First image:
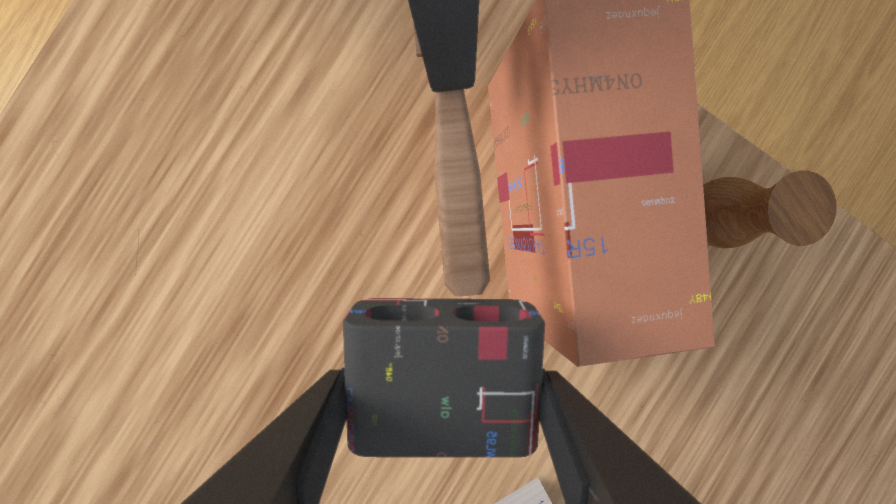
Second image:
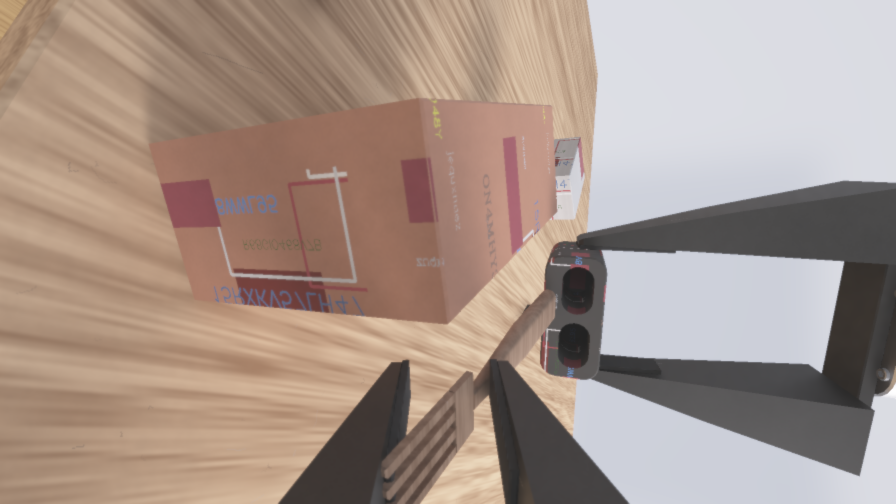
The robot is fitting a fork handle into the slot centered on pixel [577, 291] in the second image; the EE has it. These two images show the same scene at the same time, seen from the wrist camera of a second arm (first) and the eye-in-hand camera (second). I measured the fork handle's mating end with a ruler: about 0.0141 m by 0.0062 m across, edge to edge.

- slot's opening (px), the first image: (489, 313)
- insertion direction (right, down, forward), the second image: [0.29, -0.18, 0.94]
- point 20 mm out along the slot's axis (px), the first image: (491, 243)

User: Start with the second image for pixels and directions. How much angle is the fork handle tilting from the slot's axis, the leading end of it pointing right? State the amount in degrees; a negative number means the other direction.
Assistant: +12
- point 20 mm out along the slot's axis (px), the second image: (577, 305)

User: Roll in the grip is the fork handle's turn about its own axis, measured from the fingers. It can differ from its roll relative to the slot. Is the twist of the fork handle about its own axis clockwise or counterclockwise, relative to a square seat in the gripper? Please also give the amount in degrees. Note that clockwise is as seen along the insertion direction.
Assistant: 1° counterclockwise
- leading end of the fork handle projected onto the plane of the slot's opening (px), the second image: (551, 300)
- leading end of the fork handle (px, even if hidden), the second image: (550, 301)

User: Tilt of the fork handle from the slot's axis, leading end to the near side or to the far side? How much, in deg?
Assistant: 7° to the near side
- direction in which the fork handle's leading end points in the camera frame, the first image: [0.09, 1.00, -0.03]

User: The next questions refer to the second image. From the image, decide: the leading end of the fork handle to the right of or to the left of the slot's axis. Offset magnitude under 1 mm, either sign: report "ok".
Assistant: left

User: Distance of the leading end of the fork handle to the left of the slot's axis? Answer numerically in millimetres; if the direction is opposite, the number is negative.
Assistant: +10.3
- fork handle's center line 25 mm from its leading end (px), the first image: (461, 214)
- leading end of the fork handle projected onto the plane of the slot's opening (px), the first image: (468, 301)
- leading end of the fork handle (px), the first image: (468, 295)

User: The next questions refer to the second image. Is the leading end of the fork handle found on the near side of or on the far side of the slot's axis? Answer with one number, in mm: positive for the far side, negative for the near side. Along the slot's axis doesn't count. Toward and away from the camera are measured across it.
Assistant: +5.9

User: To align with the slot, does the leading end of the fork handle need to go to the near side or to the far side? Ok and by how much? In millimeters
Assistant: 5.9 mm to the near side
